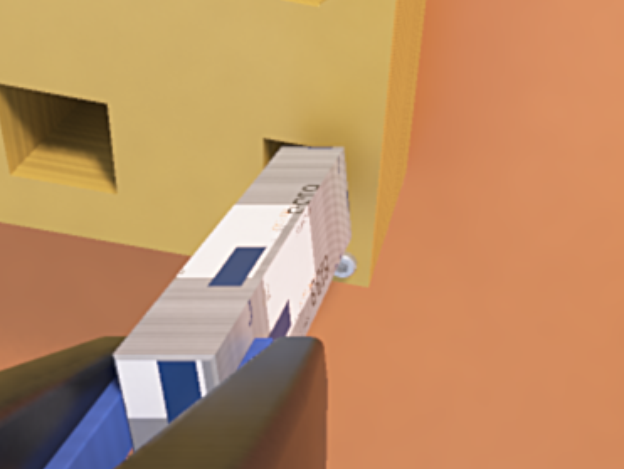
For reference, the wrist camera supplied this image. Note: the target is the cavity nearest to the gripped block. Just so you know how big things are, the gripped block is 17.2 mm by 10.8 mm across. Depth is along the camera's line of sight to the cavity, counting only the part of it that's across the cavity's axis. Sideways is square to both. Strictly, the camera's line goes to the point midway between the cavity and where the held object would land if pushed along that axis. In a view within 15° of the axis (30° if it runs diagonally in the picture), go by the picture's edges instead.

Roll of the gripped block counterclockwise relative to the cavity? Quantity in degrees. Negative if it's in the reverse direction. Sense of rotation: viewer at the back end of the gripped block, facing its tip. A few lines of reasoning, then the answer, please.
Across its tip, its midline runs from x=290, y=191 to x=345, y=191
Matched to the cavity, that would run from x=290, y=187 to x=345, y=196
So it's rolled about 11° counterclockwise
Answer: 11

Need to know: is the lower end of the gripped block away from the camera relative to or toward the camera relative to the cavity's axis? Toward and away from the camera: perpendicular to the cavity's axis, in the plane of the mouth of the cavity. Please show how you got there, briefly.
Tip at x=318, y=191, cavity at x=293, y=183
Gap along the axis ≈ 5.7 mm
Pushed straight in, it lands at x=326, y=174
Its miss has a component of 22.0 px toward the camera
Scale that way ≈ 4.28 px/mm
Offset = 22.0 / 4.28 = 5.1 mm
Answer: toward

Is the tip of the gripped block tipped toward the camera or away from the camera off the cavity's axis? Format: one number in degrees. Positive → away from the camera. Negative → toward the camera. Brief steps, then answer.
If it were straight, the gripped block would be seen about 38° from end-on
It's seen about 25° from end-on
Its back end leans 38 - 25 = 13° toward the camera, so its tip points away from the camera
Answer: 13

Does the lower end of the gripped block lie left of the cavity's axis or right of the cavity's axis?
right
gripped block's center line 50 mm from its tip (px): x=230, y=334
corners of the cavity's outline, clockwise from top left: x=263, y=137, x=326, y=149, x=322, y=226, x=262, y=216
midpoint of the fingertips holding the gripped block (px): x=213, y=361
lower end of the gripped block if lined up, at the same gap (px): x=285, y=201
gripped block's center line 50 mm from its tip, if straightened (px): x=222, y=402
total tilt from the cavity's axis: 13°
